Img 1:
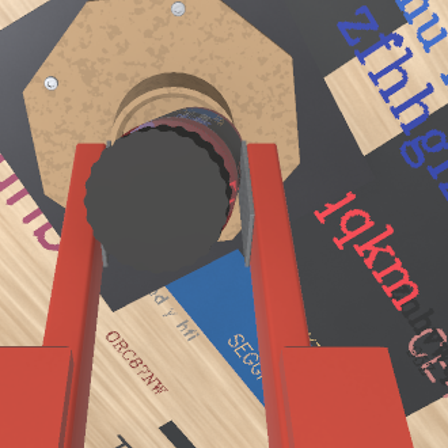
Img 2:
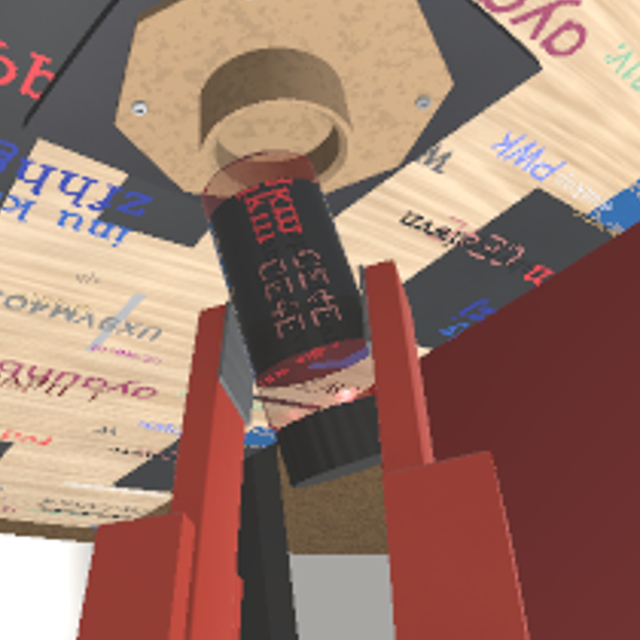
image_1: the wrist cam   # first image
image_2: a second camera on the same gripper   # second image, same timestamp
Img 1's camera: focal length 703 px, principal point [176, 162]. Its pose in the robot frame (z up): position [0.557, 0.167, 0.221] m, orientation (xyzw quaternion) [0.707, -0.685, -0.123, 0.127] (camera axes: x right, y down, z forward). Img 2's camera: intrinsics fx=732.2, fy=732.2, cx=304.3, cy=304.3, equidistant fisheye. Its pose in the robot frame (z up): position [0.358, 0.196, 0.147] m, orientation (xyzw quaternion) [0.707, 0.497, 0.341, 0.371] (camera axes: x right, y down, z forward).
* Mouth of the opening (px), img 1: [173, 150]

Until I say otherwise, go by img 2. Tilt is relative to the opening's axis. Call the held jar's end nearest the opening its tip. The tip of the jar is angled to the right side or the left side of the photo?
It is angled to the left side.
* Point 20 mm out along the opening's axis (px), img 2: [286, 220]
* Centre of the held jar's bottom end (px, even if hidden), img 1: [195, 156]
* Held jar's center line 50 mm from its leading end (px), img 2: [319, 371]

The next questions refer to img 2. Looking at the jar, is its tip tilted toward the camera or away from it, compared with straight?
toward

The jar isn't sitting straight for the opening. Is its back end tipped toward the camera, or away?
Away
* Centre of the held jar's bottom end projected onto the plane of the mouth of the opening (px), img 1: [195, 150]
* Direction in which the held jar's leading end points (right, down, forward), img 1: [0.13, -0.13, 0.98]
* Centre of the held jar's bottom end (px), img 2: [255, 179]
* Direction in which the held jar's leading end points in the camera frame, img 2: [-0.30, -0.90, 0.31]

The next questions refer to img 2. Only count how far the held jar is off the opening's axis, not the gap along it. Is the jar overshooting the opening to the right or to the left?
left

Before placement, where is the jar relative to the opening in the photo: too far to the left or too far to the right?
It's too far to the left.
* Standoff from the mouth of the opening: 5.3 mm
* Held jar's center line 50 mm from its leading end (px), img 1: [171, 183]
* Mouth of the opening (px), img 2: [278, 155]
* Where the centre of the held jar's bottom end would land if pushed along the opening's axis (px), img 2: [254, 162]
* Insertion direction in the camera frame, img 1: [0.00, -0.35, 0.94]

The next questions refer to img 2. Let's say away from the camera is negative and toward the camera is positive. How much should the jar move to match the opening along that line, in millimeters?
+1.9 mm

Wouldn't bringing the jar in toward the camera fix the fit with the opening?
Yes
